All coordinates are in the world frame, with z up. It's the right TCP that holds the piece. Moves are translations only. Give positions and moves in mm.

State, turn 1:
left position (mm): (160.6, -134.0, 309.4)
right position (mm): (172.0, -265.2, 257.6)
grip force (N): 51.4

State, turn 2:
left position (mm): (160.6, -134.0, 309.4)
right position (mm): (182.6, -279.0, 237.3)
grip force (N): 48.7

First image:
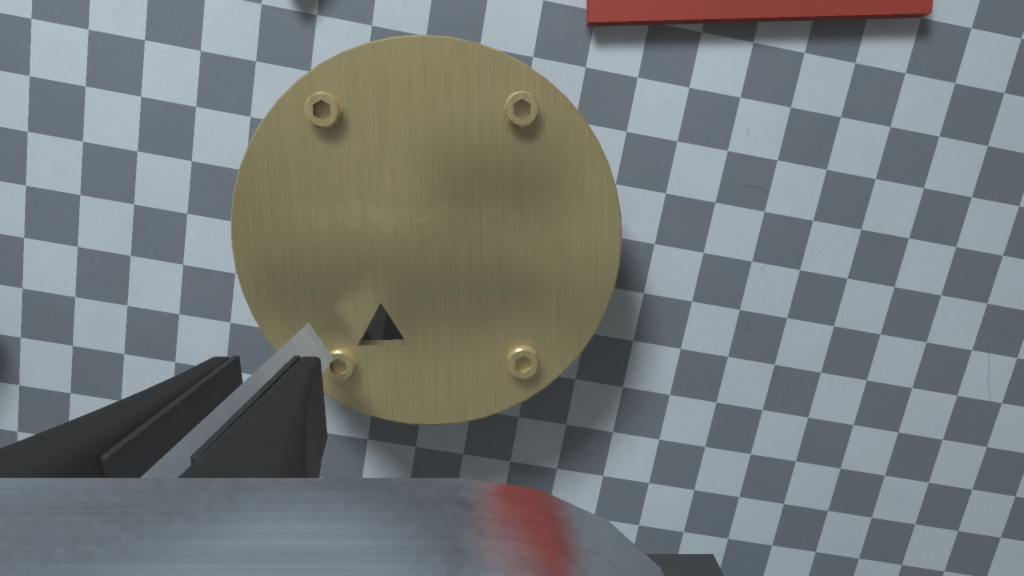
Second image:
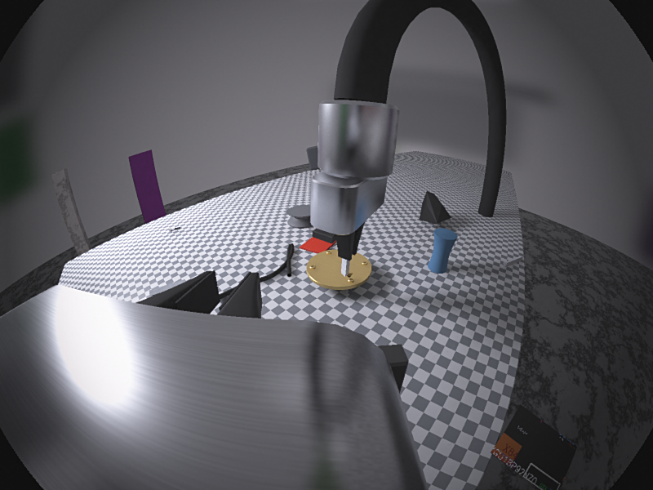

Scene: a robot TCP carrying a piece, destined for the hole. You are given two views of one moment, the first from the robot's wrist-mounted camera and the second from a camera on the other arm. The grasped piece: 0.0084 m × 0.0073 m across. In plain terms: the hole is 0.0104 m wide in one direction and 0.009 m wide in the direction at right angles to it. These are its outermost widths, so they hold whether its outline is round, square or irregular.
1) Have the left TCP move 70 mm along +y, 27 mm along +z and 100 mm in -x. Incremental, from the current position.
(-100.0, 70.0, 27.0)
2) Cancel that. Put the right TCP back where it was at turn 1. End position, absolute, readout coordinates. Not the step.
(172.0, -265.2, 257.6)
